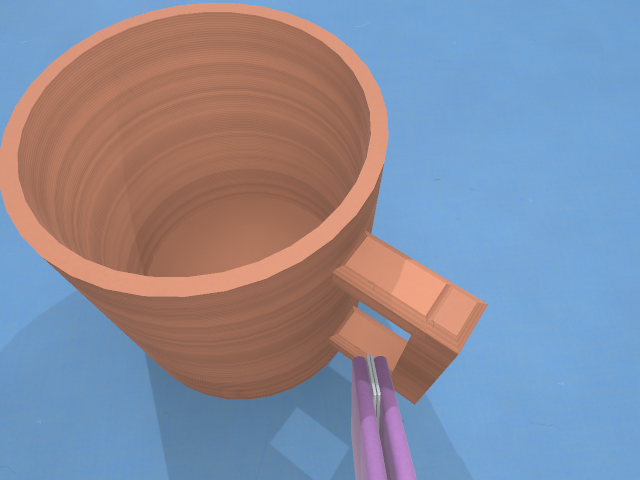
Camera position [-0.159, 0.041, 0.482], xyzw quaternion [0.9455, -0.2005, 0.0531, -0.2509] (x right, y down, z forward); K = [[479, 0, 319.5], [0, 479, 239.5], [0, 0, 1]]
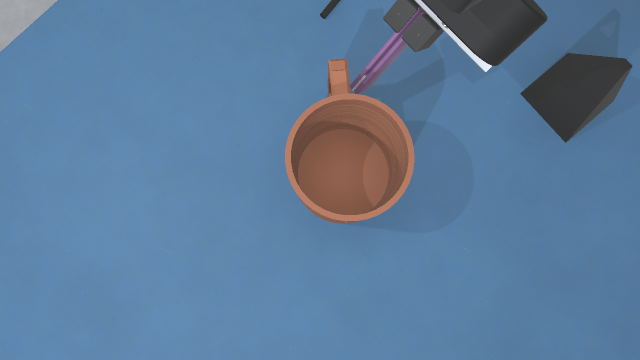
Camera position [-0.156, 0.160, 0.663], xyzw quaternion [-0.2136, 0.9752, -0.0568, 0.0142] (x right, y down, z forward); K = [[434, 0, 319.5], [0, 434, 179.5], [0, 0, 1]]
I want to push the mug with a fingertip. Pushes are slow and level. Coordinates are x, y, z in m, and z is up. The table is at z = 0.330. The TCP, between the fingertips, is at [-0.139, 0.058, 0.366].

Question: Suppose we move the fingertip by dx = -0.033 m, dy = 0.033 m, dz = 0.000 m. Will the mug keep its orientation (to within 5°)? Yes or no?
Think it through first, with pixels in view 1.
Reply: The push goes from [368, 396] to [193, 326].
In view 1, it goes mostly left.
The center of mass is at [250, 247]. Projected to the push's height, it's at [249, 243].
The push's line passes below the center of mass.
Pushing left, below the center of mass, turns it clockwise.
Answer: No
